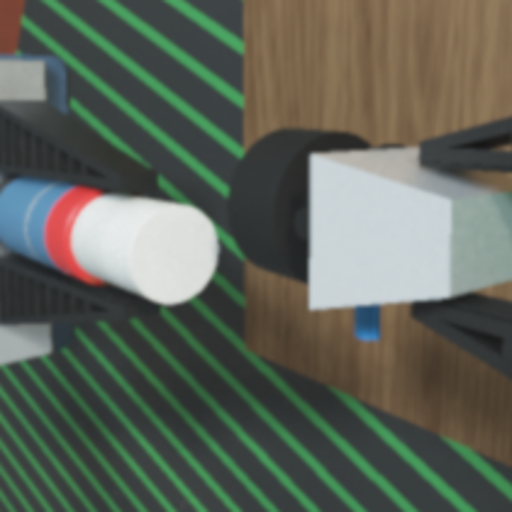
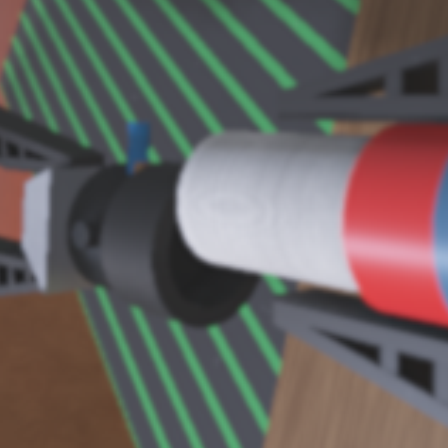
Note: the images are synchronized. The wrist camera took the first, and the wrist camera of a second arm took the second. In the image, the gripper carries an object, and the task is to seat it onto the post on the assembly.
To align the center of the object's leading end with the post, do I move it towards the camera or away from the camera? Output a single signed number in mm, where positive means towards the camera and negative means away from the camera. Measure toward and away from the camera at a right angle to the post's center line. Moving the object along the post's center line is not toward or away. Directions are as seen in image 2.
16.3

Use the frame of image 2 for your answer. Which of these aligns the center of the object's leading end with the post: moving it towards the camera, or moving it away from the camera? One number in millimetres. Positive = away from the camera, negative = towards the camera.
-16.3

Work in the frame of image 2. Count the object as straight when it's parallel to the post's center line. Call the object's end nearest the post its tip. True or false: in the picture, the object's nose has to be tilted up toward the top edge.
True

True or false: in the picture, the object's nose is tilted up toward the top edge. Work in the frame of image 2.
False
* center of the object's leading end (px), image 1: (287, 200)
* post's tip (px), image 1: (176, 254)
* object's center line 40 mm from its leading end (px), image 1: (448, 231)
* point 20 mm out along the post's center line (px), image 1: (231, 269)
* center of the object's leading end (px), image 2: (214, 247)
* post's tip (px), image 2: (228, 197)
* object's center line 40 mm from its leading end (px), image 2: (84, 217)
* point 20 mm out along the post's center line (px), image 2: (142, 187)
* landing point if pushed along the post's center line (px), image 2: (292, 262)
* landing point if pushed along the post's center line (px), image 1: (236, 193)
